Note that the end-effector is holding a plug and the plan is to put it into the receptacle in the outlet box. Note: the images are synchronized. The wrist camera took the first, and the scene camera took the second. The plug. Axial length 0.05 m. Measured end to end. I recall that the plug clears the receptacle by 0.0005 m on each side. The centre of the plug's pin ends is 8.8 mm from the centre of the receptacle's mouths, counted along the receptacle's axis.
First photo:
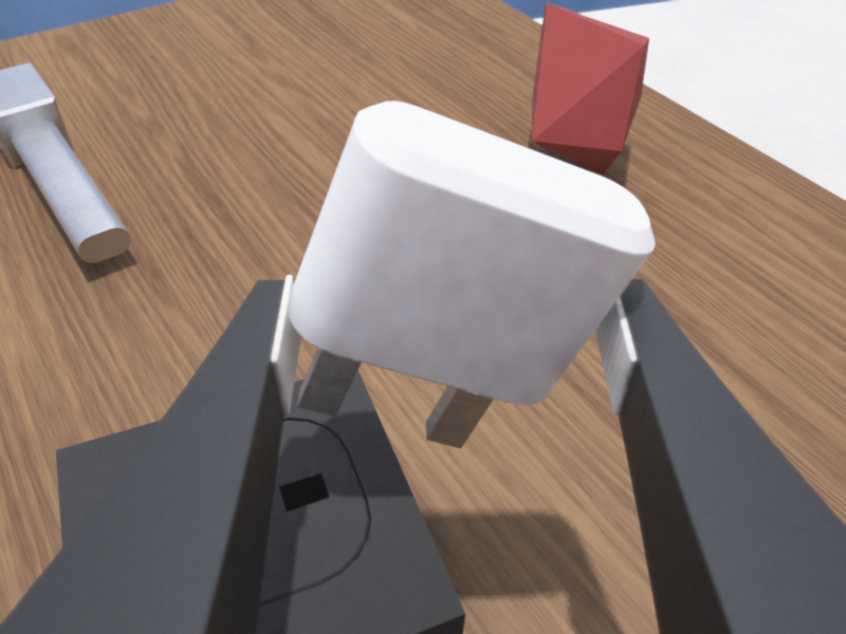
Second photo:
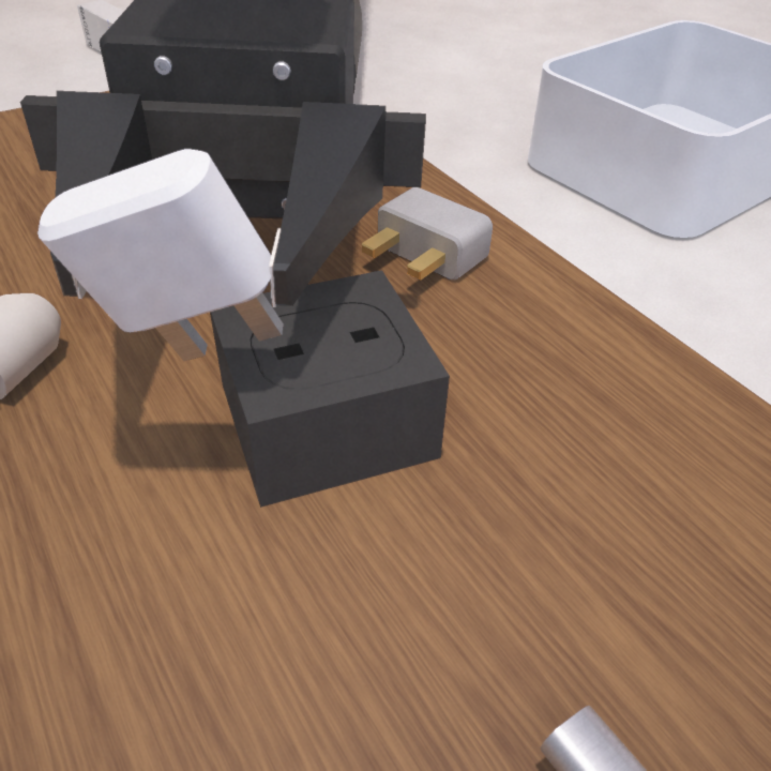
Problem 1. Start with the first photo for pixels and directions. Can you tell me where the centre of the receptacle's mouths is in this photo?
[238, 513]
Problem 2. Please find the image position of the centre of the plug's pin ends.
[380, 421]
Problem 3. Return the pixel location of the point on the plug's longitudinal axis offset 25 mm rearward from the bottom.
[440, 311]
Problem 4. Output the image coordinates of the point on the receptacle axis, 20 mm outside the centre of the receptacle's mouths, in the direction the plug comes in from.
[215, 442]
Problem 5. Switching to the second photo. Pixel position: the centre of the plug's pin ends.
[233, 344]
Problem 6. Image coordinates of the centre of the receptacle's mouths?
[327, 343]
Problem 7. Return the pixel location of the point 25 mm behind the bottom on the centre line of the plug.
[181, 274]
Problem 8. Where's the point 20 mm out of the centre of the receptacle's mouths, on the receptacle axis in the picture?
[324, 283]
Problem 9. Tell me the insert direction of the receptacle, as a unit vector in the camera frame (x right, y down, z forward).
[-0.02, 0.73, 0.68]
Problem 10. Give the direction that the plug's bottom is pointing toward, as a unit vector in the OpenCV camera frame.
[0.35, 0.61, 0.71]
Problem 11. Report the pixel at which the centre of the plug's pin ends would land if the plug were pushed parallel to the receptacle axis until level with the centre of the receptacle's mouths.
[237, 369]
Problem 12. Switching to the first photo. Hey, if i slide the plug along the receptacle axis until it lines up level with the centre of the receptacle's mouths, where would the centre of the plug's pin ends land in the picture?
[382, 451]
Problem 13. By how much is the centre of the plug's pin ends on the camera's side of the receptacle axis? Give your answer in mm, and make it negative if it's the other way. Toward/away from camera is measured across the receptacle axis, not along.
-6.2
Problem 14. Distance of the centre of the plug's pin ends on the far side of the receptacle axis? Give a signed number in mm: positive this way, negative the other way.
6.2
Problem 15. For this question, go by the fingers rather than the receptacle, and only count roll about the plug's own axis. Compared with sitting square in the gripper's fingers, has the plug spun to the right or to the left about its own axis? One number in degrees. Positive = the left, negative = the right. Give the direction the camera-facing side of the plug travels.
-1
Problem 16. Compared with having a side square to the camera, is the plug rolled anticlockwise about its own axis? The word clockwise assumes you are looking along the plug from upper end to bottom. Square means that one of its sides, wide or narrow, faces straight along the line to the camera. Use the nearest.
yes
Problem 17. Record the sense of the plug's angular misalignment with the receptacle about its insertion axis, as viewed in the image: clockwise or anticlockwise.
clockwise
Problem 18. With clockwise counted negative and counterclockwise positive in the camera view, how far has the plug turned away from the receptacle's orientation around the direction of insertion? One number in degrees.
-22°
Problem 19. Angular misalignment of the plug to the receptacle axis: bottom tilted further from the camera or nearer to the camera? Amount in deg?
nearer, 1 degree
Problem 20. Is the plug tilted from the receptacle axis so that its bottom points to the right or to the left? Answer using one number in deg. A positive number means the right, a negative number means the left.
-22
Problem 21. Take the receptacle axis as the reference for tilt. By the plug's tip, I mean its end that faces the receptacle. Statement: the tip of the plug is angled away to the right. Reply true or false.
false
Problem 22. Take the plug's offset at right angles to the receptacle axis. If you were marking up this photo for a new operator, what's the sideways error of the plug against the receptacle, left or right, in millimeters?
Right, 25.1 mm
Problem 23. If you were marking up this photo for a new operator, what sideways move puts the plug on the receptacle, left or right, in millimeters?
Left, 25.1 mm
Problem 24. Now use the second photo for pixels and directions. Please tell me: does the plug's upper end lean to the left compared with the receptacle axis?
yes
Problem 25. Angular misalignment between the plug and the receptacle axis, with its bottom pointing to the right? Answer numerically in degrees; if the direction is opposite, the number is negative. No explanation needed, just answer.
22
